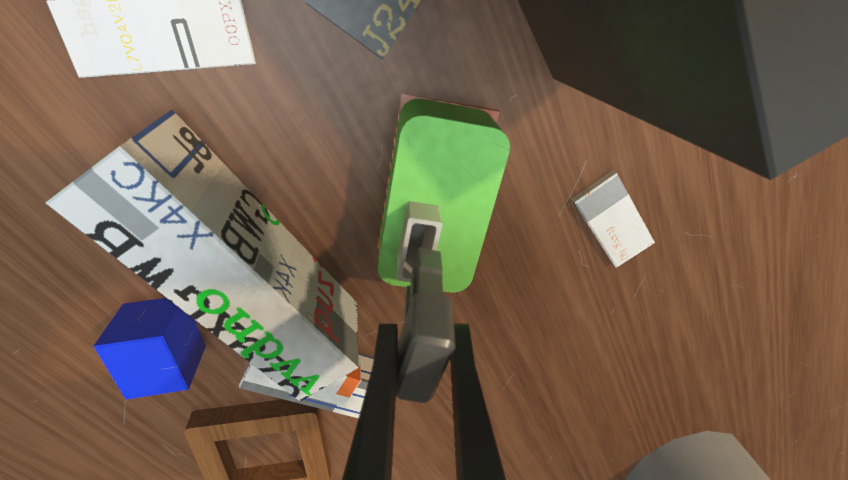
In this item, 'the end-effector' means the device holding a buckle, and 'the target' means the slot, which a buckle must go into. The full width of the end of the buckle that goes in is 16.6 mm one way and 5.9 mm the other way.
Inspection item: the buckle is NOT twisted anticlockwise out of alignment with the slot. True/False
True
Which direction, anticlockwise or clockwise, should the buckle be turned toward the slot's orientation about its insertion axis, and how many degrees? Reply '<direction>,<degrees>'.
anticlockwise,3
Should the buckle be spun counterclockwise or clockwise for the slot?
Counterclockwise
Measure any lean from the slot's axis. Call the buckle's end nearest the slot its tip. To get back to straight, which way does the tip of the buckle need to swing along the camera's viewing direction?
Away from the camera
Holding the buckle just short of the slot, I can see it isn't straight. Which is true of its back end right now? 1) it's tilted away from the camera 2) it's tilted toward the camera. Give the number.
1
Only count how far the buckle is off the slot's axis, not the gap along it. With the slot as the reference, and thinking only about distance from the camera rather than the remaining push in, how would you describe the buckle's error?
Further from the camera than the target
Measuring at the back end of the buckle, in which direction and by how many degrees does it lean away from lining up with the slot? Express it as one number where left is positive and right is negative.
+4°
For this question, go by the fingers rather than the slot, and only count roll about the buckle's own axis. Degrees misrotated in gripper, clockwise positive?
+14°
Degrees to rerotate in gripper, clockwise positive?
-14°
